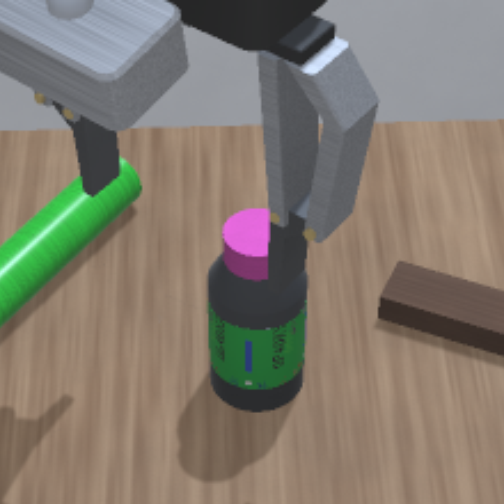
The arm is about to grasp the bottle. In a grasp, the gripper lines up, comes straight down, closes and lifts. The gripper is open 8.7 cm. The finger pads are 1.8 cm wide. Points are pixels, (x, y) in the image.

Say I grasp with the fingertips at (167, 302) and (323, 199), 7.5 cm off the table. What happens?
It's held firmly, and lifts cleanly.
